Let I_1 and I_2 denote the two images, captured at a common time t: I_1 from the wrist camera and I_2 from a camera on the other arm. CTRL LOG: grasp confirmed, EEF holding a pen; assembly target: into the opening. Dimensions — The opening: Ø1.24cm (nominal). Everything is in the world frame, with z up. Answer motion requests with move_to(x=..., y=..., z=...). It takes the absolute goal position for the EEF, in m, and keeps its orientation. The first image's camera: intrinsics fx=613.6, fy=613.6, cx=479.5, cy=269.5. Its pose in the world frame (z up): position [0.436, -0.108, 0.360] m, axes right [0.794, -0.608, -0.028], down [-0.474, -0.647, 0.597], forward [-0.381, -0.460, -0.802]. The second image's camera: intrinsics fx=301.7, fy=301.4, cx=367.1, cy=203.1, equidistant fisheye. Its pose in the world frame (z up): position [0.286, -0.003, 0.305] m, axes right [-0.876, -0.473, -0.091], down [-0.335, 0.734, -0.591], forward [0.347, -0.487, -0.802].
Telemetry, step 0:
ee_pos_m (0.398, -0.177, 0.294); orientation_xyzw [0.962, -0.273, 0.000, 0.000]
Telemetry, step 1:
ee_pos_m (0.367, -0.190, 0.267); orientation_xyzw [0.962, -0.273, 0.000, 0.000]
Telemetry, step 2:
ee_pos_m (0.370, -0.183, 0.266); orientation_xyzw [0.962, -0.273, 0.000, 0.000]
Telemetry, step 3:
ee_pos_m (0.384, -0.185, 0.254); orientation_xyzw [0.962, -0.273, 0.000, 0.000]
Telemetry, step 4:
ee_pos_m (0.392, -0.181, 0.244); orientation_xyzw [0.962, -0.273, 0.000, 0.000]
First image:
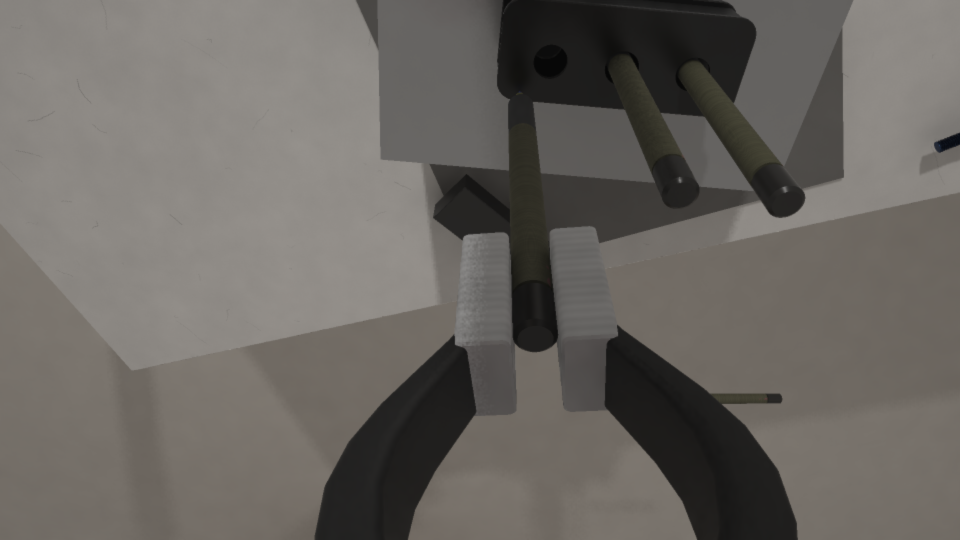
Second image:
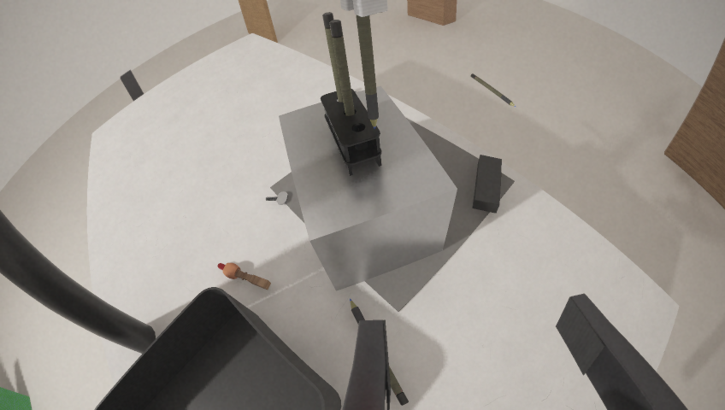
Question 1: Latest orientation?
[0.962, -0.273, 0.000, 0.000]
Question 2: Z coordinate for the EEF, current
0.244
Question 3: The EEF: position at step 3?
(0.384, -0.185, 0.254)
